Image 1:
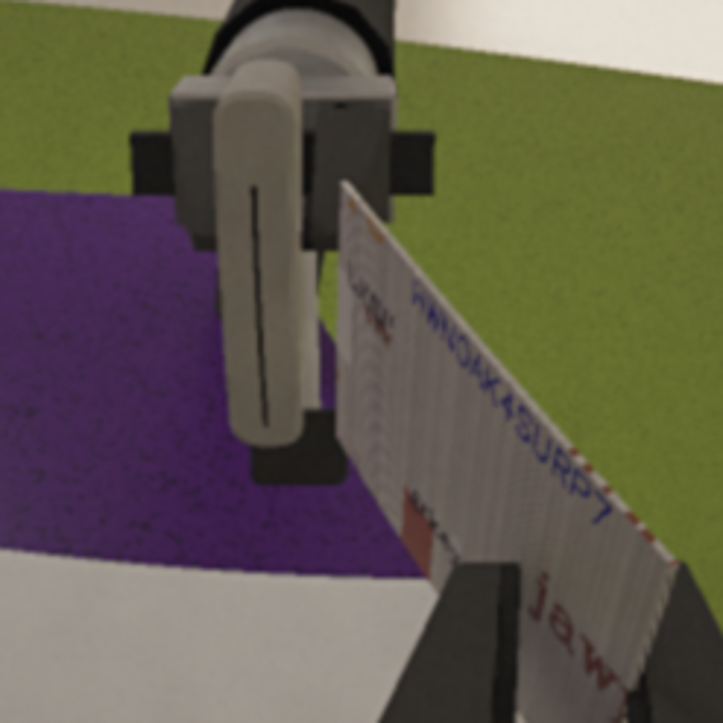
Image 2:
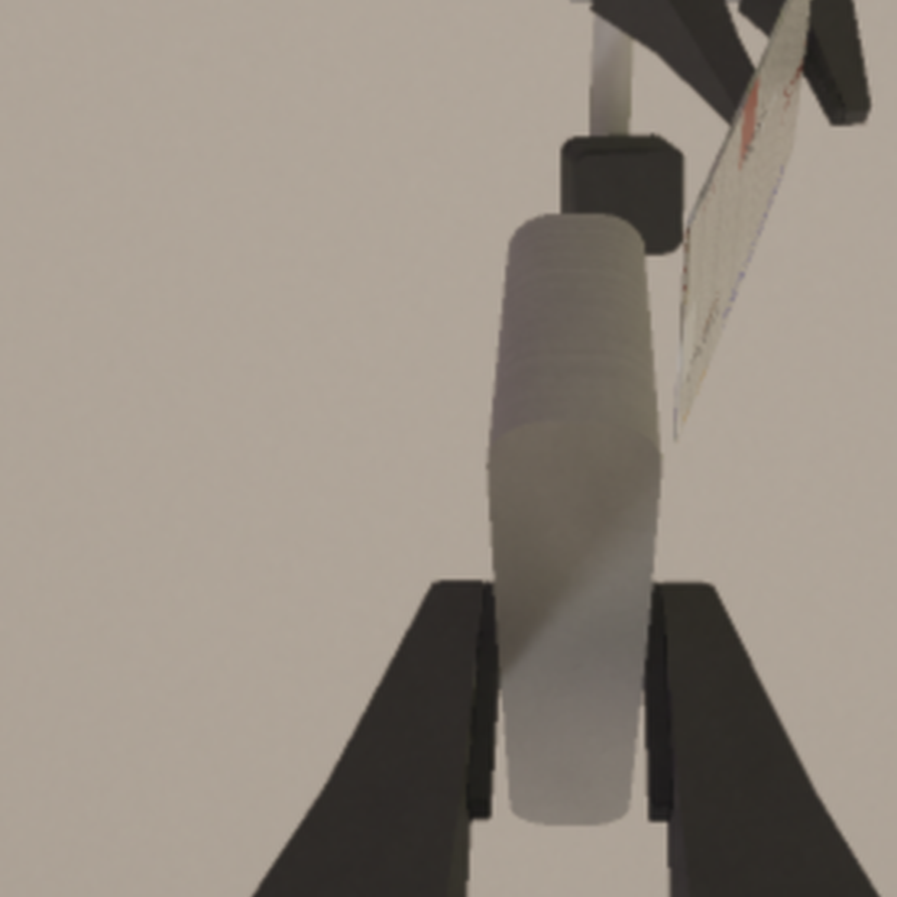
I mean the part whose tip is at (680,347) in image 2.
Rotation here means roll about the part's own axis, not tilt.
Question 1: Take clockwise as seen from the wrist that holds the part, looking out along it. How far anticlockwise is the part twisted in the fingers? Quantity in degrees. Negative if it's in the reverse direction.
-10

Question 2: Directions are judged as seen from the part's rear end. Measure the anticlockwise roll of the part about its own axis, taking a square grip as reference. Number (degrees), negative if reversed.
-10
